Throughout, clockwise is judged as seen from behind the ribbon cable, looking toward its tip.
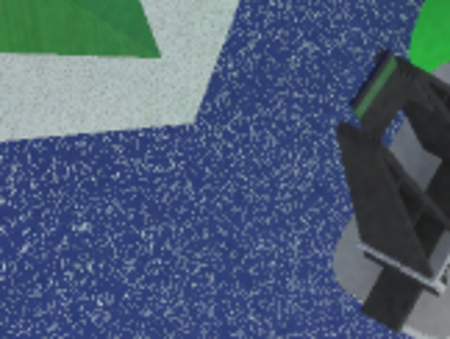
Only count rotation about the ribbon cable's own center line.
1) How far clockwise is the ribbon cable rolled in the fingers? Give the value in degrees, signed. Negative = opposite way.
-6
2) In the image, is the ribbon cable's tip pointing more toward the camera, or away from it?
toward
